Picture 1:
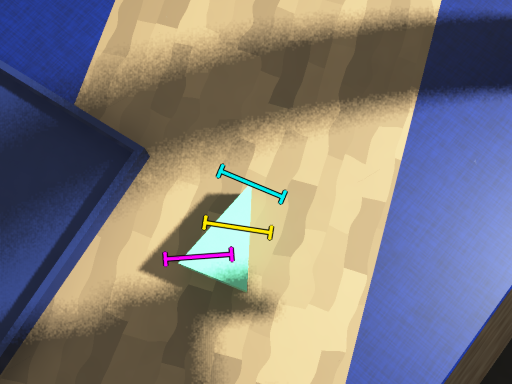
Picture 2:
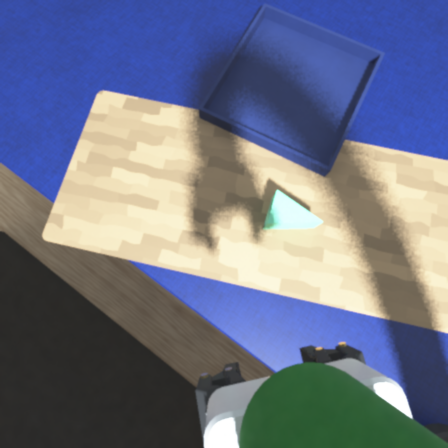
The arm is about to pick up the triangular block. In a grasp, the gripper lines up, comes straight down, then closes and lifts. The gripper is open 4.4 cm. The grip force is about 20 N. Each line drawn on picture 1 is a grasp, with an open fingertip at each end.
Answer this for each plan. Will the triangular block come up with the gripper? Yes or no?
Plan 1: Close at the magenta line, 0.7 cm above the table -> No
